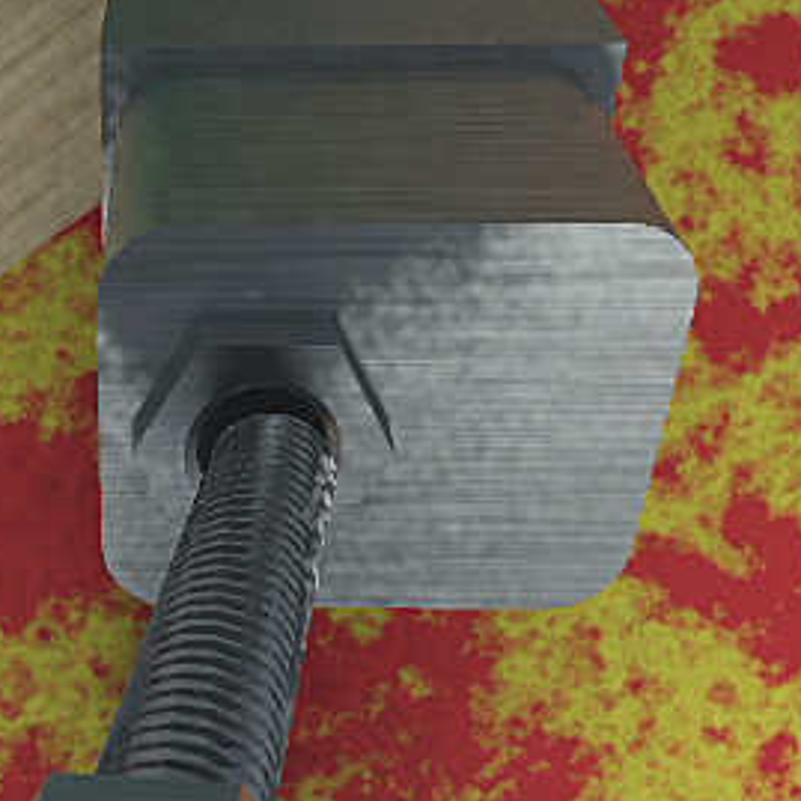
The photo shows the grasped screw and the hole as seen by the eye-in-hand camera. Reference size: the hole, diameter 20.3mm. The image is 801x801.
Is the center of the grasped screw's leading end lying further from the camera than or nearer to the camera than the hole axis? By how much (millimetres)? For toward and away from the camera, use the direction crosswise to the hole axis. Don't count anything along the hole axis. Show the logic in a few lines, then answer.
Tip at (271, 473), hole at (262, 455)
Gap along the axis ≈ 4.8 mm
Pushed straight in, it lands at (270, 457)
Its miss has a component of 2.5 px further from the camera
Scale that way ≈ 5.91 px/mm
Offset = 2.5 / 5.91 = 0.4 mm
Answer: Further, 0.4 mm

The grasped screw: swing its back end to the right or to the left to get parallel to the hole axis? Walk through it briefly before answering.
Tip at (271, 473)
50 mm back along its center line: (226, 638)
If it were straight, that would be at (286, 670)
The difference has a component of 56.9 px to the left
At about 7.99 px/mm, that's 56.9 / 7.99 = 7.1 mm
Its back end leans asin(7.1 / 50) = 8° that way, so its tip points to the right
Answer: Right
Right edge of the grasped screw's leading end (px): (331, 470)
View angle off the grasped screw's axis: 24°
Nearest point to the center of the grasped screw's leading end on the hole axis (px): (263, 471)
